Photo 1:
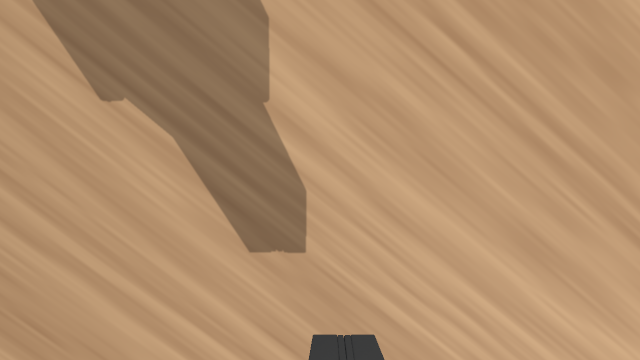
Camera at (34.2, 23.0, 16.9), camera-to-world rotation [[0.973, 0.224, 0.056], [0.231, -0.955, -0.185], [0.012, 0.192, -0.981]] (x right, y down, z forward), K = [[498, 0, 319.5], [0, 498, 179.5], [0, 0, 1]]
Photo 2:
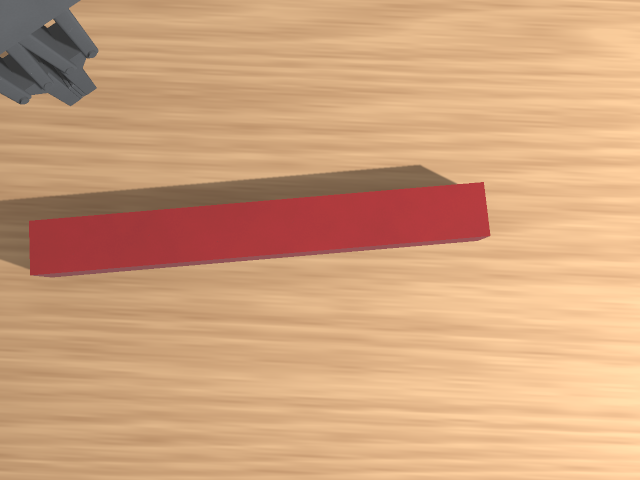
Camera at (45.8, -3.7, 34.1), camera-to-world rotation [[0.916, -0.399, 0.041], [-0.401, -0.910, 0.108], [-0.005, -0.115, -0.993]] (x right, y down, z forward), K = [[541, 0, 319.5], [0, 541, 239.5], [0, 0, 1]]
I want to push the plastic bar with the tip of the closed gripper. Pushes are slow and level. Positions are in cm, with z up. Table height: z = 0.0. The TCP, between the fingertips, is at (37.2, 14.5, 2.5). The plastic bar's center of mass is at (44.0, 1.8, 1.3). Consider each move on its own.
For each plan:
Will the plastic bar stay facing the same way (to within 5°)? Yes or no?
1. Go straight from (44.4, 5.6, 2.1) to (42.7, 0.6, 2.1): No
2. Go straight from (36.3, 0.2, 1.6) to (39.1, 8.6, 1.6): No
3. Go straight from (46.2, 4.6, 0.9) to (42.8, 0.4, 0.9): Yes
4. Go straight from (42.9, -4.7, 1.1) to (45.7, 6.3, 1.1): No
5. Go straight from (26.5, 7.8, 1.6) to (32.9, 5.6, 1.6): Yes
